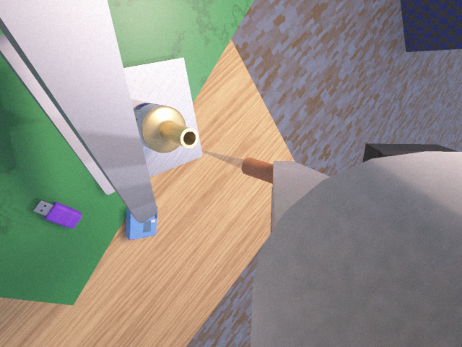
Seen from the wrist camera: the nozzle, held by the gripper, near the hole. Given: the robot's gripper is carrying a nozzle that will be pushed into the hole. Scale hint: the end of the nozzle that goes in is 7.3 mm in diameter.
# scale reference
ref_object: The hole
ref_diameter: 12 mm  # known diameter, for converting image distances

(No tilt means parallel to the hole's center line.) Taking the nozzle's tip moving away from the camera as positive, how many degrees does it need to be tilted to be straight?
13.7°

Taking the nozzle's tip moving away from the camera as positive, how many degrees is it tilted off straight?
-13.7°

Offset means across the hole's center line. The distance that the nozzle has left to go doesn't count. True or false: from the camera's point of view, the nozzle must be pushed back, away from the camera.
False

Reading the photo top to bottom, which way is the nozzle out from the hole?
Toward the bottom

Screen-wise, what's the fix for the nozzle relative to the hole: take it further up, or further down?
Take it further up on the screen.

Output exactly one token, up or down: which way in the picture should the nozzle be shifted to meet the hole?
up
